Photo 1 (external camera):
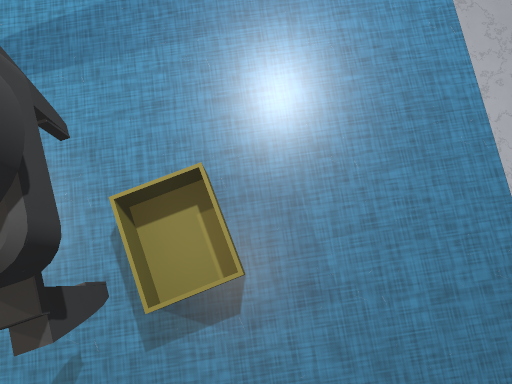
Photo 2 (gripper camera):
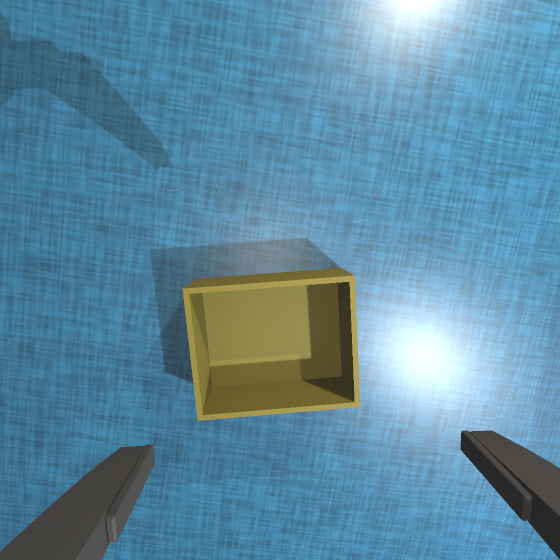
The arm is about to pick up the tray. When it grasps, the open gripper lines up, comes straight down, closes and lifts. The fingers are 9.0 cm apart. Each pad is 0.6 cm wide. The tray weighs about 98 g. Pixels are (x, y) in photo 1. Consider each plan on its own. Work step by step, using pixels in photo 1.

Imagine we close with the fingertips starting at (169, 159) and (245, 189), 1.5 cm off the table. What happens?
Way in: clear.
The fingers overlap it by 3.2 cm from their tips.
They meet a corner or a slope.
That's too steep for friction to hold.
Answer: It slips out as the fingers close.

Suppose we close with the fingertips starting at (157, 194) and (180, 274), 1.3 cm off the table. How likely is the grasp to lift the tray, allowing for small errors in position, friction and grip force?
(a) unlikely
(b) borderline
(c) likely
Way in: a finger hits the tray at (144, 186).
Answer: a

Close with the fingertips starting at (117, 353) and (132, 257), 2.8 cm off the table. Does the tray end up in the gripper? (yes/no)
Way in: a finger hits the tray at (127, 256).
Answer: no
